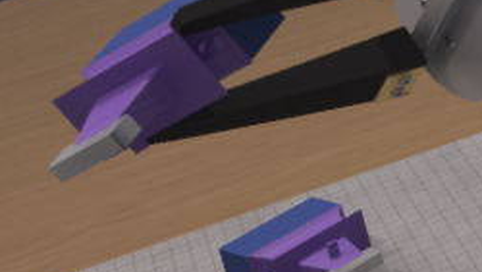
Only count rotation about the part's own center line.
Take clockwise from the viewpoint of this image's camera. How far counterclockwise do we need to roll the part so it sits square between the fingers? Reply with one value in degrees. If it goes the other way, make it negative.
+26
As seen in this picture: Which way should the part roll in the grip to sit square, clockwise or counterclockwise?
Counterclockwise
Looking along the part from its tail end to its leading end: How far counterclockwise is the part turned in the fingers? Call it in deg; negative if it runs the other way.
+26
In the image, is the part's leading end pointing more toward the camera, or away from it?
Toward
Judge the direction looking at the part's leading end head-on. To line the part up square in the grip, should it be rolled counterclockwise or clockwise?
Counterclockwise
